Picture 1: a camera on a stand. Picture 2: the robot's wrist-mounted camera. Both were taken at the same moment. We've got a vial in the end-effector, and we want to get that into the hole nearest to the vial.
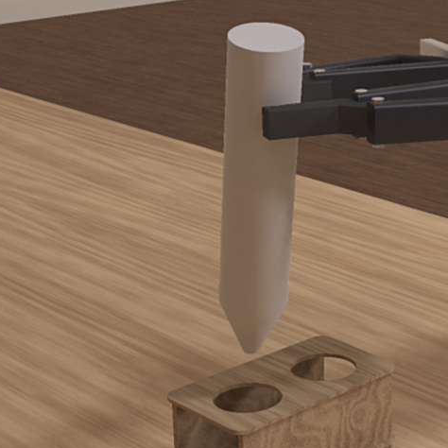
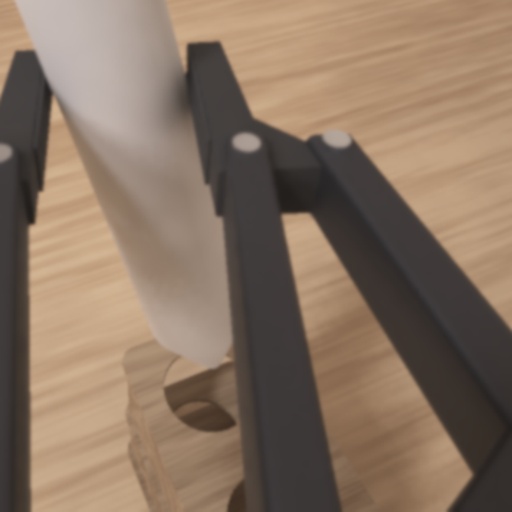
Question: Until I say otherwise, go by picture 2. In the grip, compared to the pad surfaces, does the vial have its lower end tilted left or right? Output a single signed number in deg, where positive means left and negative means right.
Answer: -13

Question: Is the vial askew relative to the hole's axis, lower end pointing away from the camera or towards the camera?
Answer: Away

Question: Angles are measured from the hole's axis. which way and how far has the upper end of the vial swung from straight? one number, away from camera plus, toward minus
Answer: -3°

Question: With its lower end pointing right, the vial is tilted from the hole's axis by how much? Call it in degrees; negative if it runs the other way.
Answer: 13

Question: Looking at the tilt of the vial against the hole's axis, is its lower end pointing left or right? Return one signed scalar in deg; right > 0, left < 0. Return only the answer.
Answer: 13

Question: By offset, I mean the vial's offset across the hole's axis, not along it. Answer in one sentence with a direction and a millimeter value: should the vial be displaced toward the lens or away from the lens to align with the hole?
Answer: It should be displaced 2 mm away from the lens.

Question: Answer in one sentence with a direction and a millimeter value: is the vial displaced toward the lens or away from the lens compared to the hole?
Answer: It is displaced 2 mm toward the lens.
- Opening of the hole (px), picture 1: (247, 397)
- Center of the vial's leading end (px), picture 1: (250, 349)
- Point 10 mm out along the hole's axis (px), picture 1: (246, 375)
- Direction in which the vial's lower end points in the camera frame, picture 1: [-0.10, 0.88, 0.46]
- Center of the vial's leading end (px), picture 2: (211, 357)
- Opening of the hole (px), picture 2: (207, 387)
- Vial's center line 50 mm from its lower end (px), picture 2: (177, 257)
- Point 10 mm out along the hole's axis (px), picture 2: (208, 371)
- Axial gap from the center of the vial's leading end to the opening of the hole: 22 mm
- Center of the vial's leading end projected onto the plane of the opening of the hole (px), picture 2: (208, 394)
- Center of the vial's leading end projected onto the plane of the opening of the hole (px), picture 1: (252, 396)
